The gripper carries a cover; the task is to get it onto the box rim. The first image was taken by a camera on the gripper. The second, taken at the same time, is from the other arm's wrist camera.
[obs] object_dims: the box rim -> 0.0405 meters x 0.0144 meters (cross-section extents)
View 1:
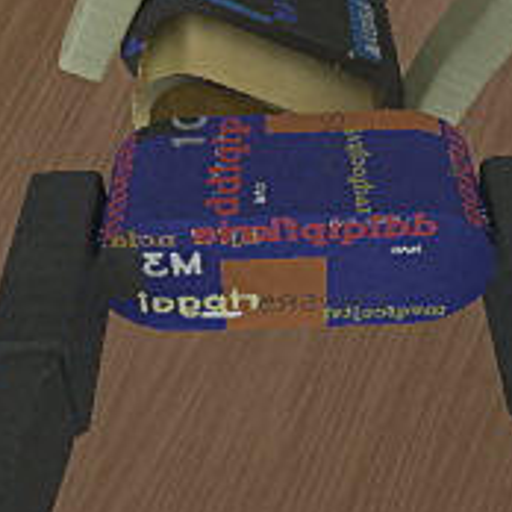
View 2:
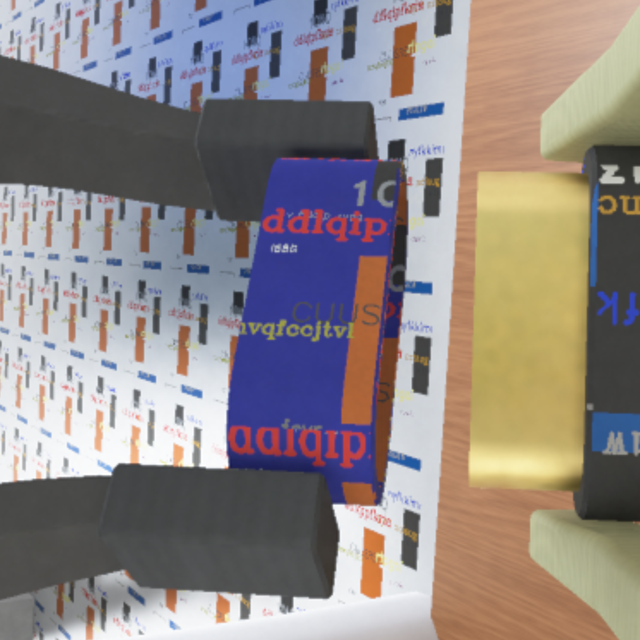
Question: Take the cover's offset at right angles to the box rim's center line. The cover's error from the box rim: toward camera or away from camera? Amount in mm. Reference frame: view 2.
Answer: Toward camera, 6.3 mm.
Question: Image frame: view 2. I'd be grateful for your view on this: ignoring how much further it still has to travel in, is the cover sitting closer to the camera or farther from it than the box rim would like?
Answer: closer
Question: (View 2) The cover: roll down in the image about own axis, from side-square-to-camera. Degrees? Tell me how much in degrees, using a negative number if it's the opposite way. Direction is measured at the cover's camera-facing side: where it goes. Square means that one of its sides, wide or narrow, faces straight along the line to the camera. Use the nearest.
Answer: -33
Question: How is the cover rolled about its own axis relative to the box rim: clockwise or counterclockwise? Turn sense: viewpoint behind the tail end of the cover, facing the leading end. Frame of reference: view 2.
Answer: counterclockwise
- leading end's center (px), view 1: (292, 168)
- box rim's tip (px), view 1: (268, 144)
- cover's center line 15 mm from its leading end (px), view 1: (295, 266)
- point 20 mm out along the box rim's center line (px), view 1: (270, 261)
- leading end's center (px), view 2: (392, 324)
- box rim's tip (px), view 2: (473, 328)
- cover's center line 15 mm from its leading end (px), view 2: (273, 320)
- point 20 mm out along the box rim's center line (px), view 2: (320, 324)
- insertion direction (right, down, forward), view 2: [1.00, 0.03, -0.09]
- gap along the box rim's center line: 9.9 mm
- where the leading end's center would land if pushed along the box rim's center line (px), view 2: (473, 326)
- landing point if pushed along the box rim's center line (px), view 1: (289, 115)
